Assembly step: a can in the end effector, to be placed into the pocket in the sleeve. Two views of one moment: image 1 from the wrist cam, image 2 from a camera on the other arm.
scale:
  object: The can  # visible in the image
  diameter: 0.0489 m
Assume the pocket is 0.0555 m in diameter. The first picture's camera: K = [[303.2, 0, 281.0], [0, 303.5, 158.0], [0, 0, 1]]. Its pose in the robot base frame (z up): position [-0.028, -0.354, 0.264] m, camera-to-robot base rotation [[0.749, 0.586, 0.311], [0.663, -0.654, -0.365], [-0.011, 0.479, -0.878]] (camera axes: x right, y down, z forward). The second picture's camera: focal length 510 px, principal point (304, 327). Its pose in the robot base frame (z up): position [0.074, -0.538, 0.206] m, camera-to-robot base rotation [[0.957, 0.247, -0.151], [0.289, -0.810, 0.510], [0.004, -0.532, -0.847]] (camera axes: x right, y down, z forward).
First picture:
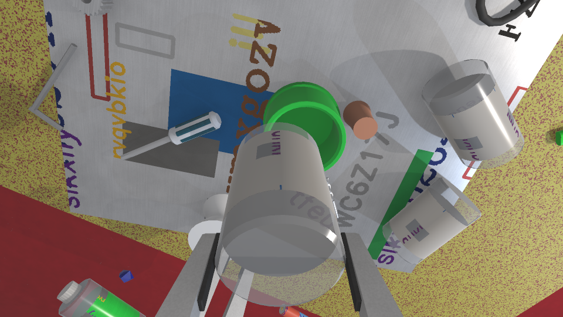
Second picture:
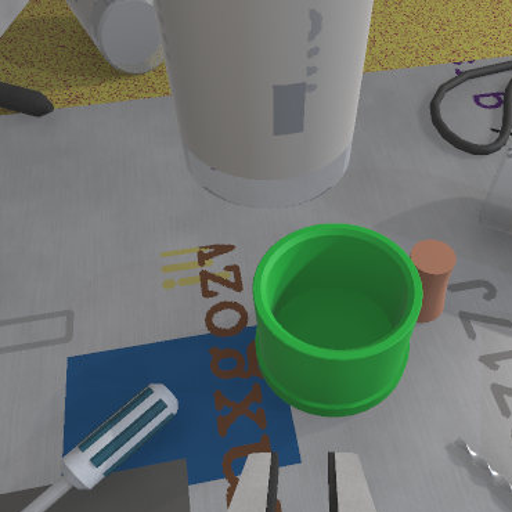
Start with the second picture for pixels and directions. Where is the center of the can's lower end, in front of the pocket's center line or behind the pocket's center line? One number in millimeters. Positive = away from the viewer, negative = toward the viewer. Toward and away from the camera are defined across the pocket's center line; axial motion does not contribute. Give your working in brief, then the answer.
The second picture: leading end at (267, 153), pocket at (337, 285)
The first picture: leading end at (278, 158), pocket at (304, 141)
Let g be the gap along the axis, d the offset away from the second picture's camera, and s the offset to the right in the second picture
s ≈ -24.0 mm
In the second picture it looks 37.2 mm out along the axis: 0.6 g + 0.79 d + 0.08 s = 37.2
In the first picture it looks 8.0 mm out along the axis: 0.43 g - 0.75 d + 0.5 s = 8.0
Solving: g = 57.2 mm, d = 6.1 mm
Final answer: 6.1
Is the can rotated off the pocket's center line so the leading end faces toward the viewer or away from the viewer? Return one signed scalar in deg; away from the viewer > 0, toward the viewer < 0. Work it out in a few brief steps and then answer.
If it were straight, the can would be seen about 51° from end-on
It's seen about 50° from end-on
Its tail end leans 51 - 50 = 1° toward the viewer, so its leading end points away from the viewer
Final answer: 1
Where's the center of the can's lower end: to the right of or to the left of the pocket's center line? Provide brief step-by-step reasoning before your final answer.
Leading end at (267, 153), pocket at (337, 285)
Gap along the axis ≈ 56.9 mm
Pushed straight in, it lands at (275, 272)
Its miss has a component of 61.6 px to the left
Scale that way ≈ 2.57 px/mm
Offset = 61.6 / 2.57 = 24.0 mm
Final answer: left
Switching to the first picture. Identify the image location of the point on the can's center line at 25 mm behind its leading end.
(278, 182)
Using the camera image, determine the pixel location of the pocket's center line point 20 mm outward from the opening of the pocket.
(305, 153)
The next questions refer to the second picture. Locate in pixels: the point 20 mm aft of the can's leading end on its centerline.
(266, 92)
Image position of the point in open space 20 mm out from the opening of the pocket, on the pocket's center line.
(340, 251)
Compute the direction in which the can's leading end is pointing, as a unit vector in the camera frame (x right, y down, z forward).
[-0.05, 0.52, 0.85]
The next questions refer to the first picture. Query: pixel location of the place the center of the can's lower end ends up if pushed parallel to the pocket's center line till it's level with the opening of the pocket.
(279, 122)
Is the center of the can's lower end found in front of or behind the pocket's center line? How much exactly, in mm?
17.0 mm in front
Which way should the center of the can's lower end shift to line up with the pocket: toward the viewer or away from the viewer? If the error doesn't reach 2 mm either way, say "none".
away
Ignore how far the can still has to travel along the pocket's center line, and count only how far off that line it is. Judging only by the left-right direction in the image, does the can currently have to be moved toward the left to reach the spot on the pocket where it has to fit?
No
